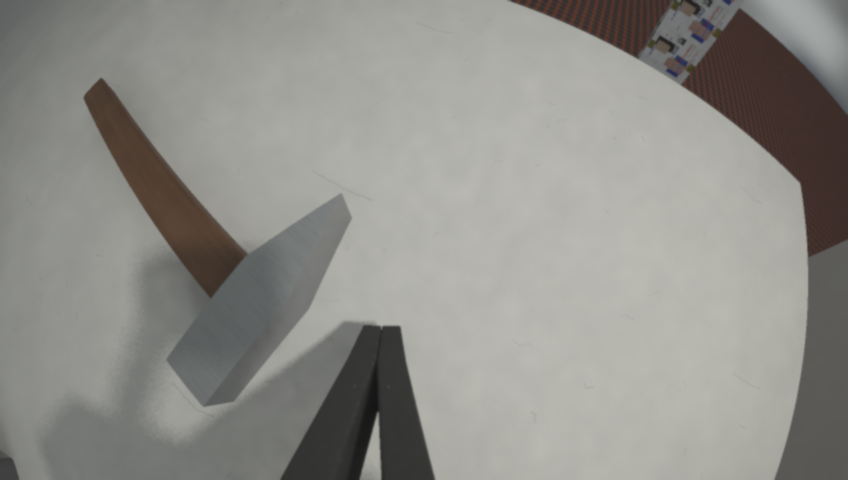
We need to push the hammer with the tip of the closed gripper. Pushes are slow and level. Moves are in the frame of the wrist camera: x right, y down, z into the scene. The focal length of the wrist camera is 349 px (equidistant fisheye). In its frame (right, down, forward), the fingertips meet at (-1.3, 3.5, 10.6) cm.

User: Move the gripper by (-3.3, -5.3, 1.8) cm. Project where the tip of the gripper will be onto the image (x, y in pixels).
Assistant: (301, 189)

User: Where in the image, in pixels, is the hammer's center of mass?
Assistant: (228, 284)

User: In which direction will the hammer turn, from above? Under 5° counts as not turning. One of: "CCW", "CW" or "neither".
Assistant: CCW

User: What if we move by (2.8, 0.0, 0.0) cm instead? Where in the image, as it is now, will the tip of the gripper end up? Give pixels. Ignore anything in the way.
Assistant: (473, 349)

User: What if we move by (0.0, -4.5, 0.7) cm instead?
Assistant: (384, 206)
